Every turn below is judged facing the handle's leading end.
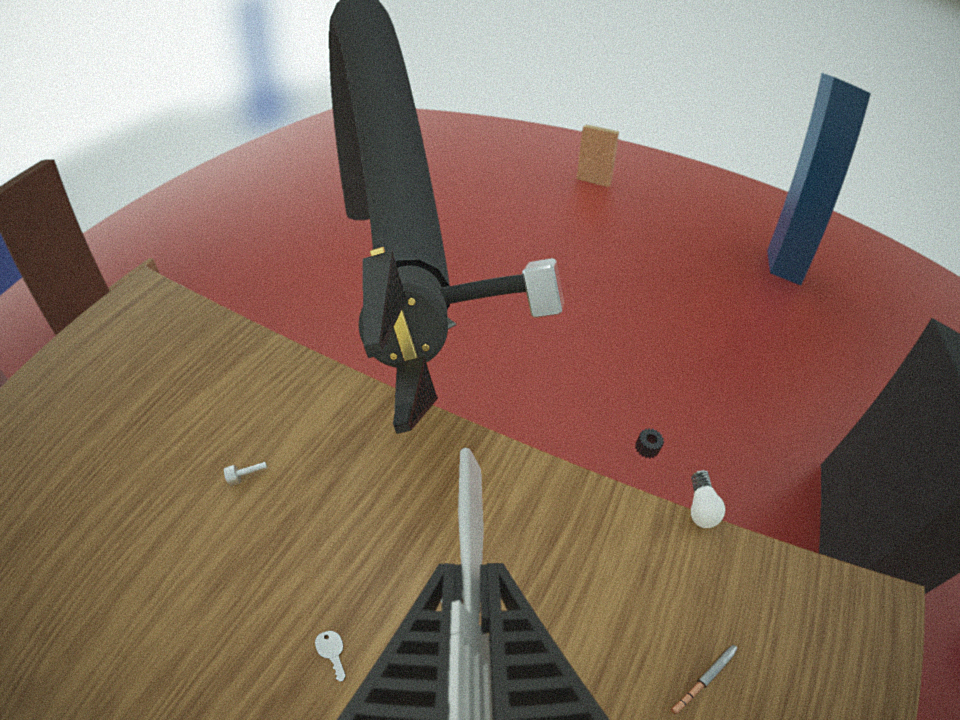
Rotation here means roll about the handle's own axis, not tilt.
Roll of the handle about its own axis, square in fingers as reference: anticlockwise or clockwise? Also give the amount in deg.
Clockwise, 25°
